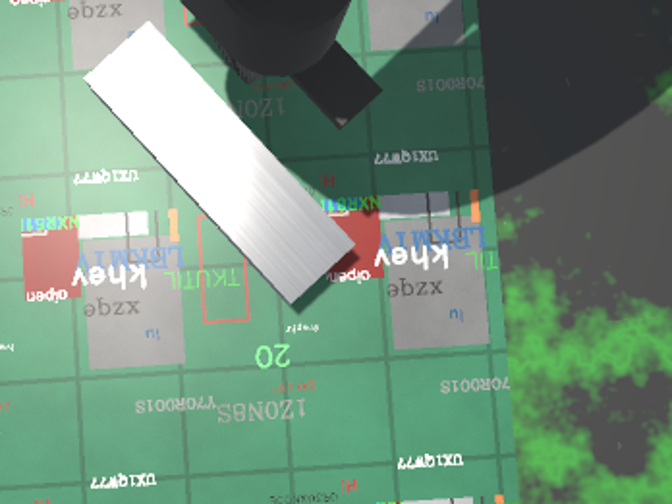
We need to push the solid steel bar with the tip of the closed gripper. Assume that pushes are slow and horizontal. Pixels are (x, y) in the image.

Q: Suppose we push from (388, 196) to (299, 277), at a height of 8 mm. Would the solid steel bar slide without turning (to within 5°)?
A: No.
